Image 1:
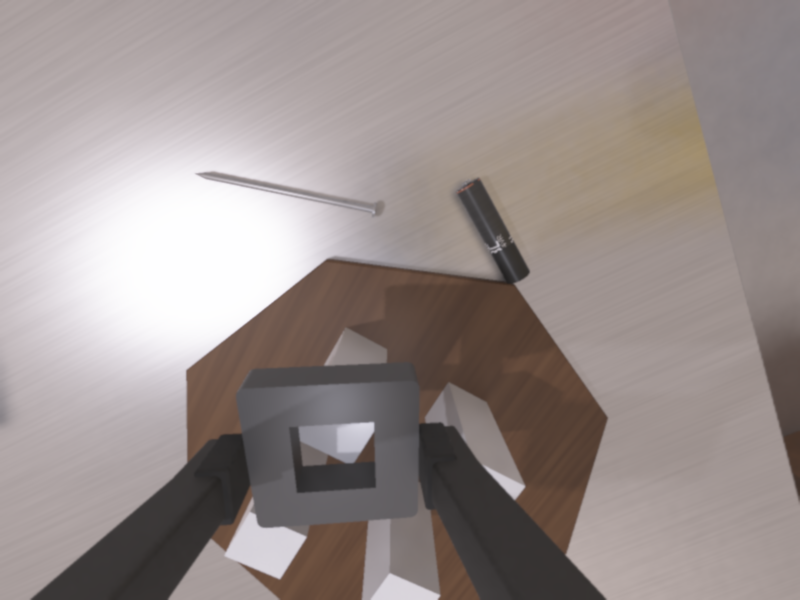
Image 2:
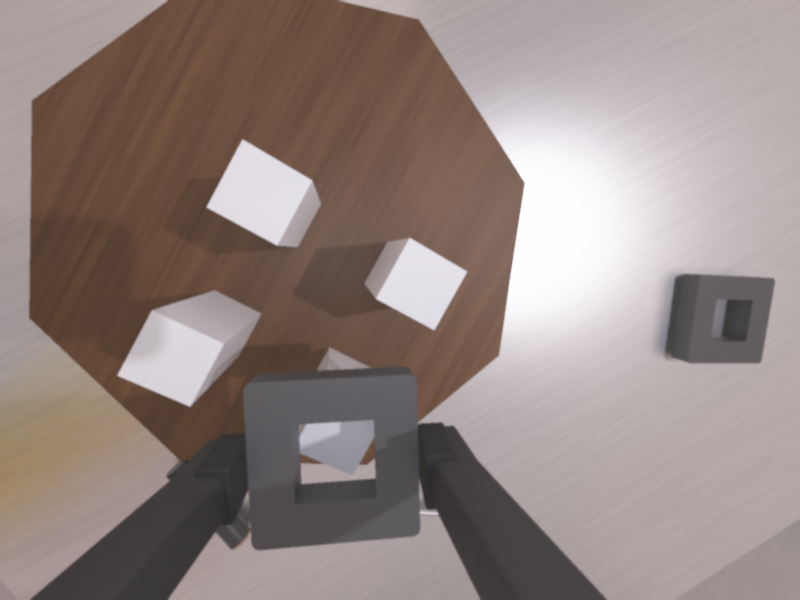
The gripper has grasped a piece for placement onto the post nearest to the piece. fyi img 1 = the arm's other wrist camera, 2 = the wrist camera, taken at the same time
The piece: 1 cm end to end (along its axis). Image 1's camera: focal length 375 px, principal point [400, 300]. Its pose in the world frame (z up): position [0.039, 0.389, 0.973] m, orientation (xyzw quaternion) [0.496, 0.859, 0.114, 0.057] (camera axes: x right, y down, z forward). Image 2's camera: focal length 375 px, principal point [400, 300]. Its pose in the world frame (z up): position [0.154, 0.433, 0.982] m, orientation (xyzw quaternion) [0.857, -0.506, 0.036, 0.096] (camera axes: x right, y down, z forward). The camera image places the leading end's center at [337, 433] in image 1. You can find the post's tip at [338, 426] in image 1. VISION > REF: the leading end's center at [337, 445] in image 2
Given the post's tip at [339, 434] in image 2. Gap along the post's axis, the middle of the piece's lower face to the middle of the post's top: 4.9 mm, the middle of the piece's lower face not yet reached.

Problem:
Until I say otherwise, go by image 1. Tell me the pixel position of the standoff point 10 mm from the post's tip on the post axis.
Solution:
[333, 447]
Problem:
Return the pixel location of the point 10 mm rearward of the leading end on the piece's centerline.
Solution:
[334, 458]
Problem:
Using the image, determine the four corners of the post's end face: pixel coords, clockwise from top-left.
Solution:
[323, 384], [384, 415], [351, 465], [292, 437]
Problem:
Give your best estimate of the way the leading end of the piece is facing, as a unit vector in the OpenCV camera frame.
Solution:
[-0.08, -0.32, 0.94]
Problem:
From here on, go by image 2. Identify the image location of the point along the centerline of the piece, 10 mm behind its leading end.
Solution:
[334, 462]
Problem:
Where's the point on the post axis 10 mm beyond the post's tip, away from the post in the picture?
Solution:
[339, 451]
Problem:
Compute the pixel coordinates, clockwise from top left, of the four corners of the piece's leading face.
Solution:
[254, 373], [411, 365], [415, 513], [262, 526]
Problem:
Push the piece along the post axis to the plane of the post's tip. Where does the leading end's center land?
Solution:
[337, 437]
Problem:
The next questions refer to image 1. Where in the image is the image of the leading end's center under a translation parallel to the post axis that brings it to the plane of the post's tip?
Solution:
[339, 423]
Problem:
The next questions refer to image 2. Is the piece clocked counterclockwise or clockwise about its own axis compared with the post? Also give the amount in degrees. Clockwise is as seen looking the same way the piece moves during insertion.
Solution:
30.6° counterclockwise
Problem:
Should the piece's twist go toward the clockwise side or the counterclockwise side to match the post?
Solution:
clockwise
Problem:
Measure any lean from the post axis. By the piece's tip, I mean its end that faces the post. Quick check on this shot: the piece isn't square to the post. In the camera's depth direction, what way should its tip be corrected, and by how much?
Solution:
Toward the camera, 4.1°
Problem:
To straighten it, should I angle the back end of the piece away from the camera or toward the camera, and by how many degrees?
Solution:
Away from the camera, 4.1 degrees
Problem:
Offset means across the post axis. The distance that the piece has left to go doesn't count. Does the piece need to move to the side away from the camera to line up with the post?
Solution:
No
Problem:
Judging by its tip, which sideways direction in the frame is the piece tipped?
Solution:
Right
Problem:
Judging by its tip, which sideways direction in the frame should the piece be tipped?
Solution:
Left
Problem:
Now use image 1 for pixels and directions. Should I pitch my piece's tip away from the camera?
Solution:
Yes.
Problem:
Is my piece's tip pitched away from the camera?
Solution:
No.
